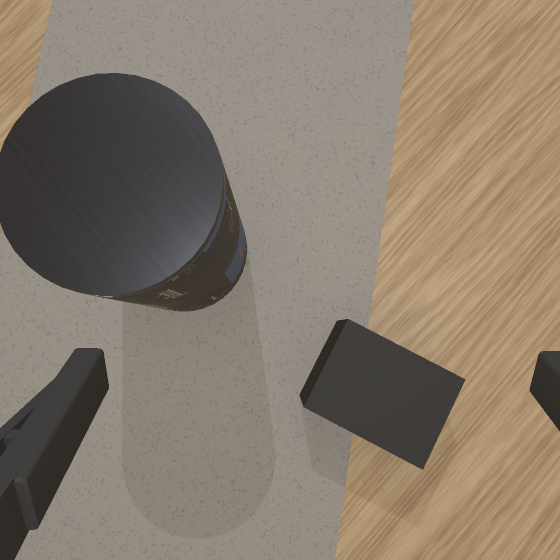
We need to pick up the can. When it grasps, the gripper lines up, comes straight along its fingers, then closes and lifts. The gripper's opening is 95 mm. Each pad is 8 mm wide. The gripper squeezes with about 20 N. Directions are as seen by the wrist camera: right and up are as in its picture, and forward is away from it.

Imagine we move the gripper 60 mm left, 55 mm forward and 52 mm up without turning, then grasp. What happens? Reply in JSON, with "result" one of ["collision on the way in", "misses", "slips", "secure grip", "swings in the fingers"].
{"result": "secure grip"}
